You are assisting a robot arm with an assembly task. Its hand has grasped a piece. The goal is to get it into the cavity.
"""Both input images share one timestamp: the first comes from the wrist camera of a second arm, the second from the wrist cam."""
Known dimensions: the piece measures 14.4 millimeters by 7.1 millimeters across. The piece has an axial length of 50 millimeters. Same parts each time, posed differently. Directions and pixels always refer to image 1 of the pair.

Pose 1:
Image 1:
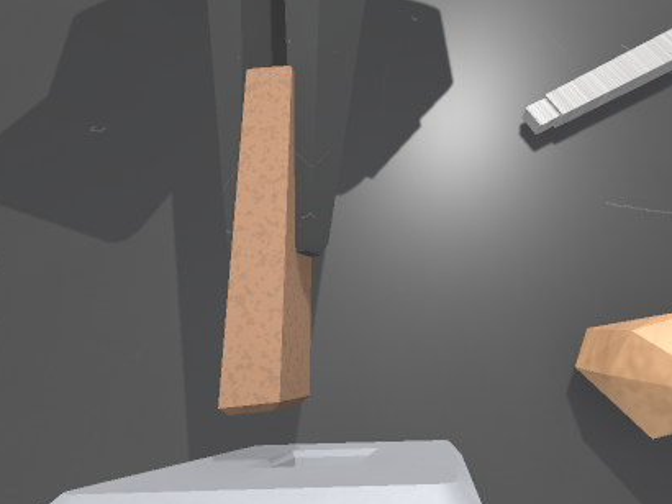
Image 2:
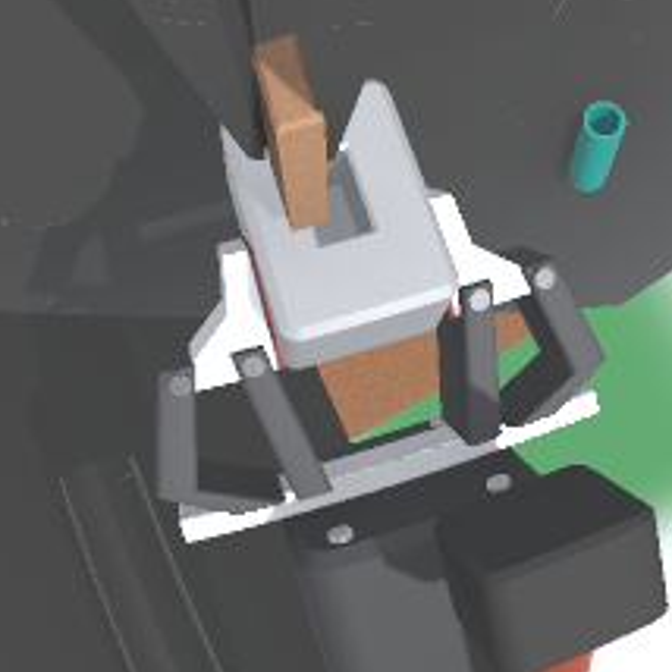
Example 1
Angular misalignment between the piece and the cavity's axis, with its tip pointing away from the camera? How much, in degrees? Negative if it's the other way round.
+2
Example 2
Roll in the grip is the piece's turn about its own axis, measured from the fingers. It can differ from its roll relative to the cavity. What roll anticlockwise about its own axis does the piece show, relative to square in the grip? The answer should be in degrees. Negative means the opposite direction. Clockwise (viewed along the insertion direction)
+19
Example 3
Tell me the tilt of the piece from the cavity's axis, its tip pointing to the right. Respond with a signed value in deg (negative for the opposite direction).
+5
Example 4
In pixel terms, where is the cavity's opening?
[319, 456]

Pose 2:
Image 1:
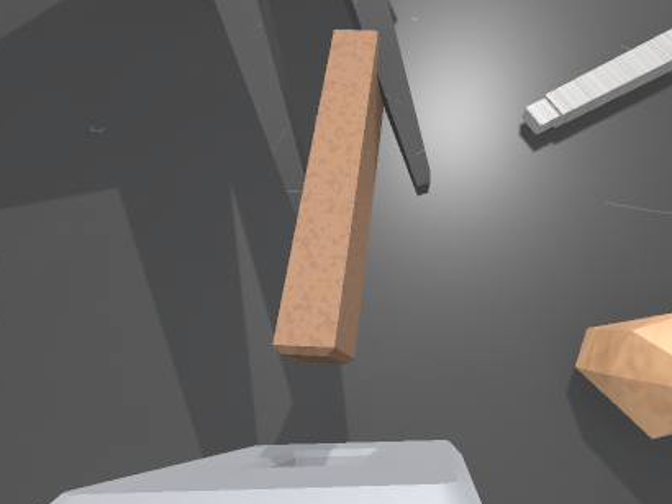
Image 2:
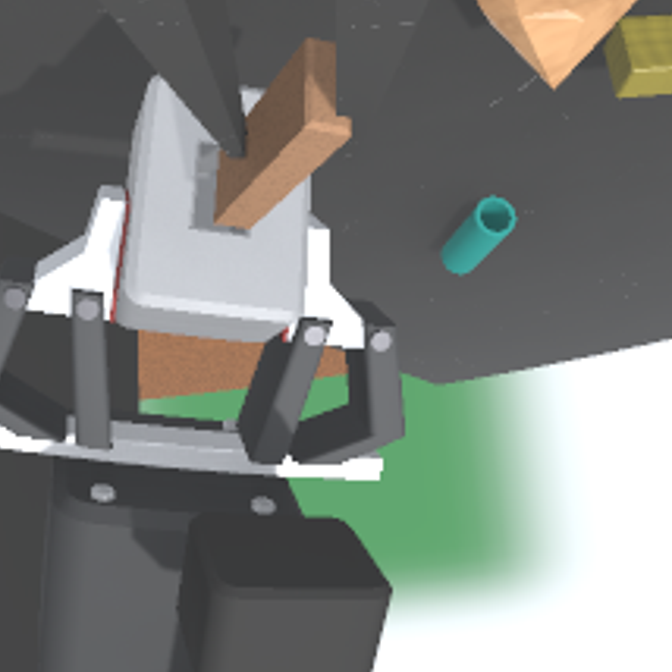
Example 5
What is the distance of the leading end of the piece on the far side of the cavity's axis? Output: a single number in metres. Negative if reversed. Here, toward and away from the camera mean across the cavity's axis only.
-0.0047
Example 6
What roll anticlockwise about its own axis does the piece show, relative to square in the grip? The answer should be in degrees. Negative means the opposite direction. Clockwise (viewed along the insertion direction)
0
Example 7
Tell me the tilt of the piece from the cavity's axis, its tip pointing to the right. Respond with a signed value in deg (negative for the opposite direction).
-4
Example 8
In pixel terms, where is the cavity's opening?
[319, 456]
